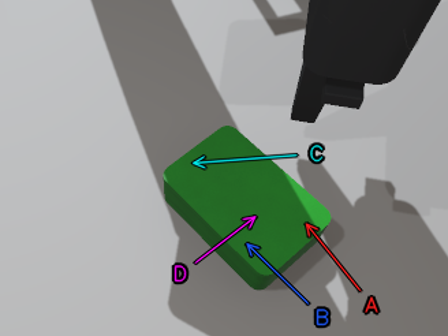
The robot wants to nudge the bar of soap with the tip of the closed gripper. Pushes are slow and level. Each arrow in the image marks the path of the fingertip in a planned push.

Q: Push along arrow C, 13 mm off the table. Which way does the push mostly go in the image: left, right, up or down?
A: left

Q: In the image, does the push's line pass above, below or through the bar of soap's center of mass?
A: Above it

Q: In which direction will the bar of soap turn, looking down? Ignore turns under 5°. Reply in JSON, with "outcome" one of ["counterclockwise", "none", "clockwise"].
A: {"outcome": "counterclockwise"}
